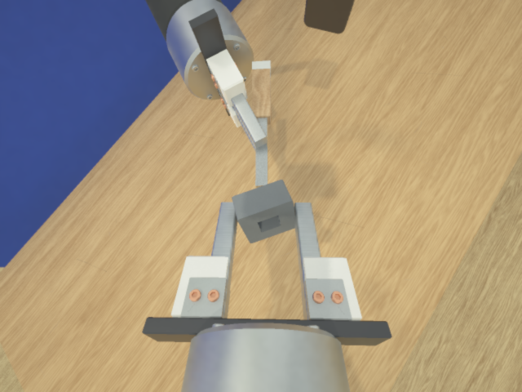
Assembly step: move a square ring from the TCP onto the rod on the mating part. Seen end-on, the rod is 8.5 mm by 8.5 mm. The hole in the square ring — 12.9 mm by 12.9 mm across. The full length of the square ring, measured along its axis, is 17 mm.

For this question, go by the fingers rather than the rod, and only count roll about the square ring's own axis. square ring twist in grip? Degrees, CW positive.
-10°
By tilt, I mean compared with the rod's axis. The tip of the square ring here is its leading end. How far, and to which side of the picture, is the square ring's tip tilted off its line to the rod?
16° to the left
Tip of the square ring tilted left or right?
Left
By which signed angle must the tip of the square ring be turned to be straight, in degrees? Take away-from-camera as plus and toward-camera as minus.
-29°
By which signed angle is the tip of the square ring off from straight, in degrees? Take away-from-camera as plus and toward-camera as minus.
+29°
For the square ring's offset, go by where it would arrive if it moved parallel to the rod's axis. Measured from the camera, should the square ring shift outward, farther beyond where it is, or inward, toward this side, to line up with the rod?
Outward
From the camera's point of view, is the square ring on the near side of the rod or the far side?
The near side.
